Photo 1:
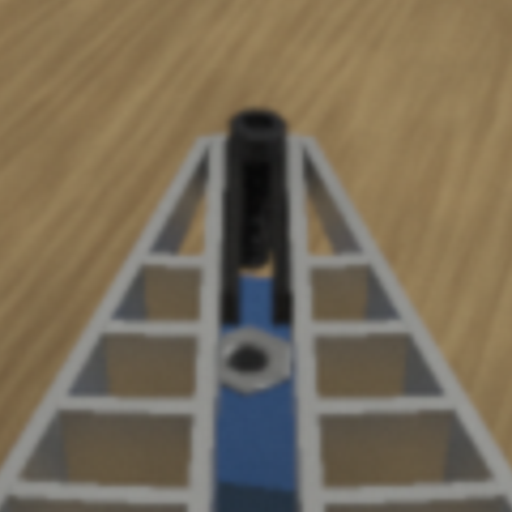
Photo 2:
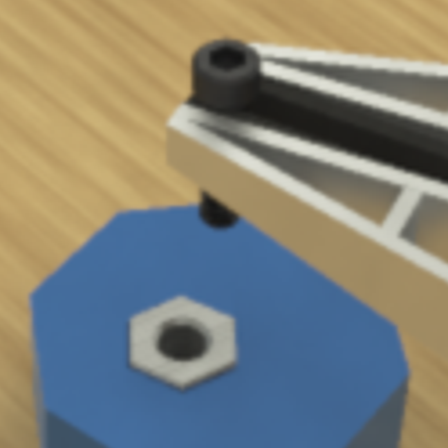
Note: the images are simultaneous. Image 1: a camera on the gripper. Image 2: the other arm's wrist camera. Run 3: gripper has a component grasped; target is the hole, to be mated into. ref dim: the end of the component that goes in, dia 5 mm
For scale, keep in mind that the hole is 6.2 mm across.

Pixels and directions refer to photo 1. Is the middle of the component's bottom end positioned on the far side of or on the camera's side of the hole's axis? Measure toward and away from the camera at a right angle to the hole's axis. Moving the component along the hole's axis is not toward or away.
Camera's side
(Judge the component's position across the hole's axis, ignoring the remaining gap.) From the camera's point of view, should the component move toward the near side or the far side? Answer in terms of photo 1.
Toward the far side.
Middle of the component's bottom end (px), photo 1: (251, 260)
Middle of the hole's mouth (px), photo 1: (247, 357)
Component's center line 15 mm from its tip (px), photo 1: (255, 176)
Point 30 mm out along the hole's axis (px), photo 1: (250, 209)
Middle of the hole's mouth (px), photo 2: (182, 339)
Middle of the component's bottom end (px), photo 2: (219, 215)
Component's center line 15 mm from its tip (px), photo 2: (224, 120)
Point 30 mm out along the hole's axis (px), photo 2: (188, 167)
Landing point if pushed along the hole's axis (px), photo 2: (213, 349)
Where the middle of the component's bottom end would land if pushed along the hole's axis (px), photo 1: (249, 375)
